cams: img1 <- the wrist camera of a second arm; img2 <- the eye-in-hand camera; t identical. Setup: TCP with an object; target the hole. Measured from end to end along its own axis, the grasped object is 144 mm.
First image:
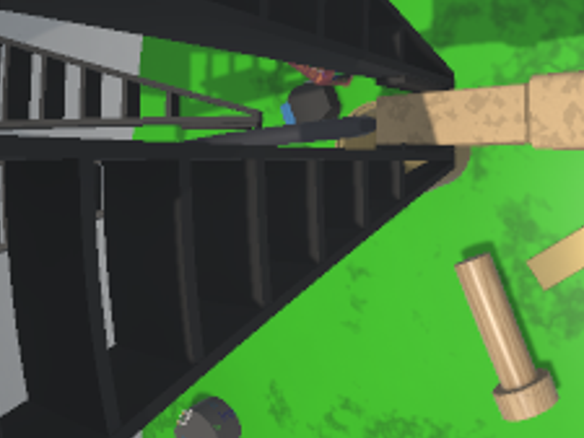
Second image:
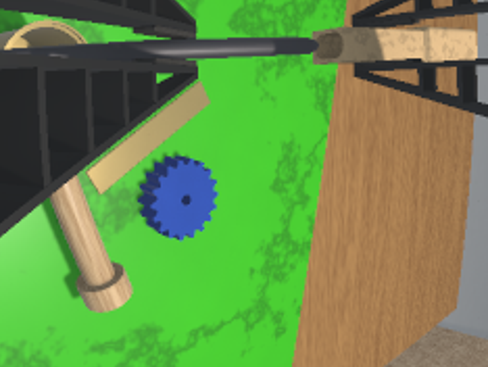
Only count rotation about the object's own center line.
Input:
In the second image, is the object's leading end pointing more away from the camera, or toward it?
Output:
Away
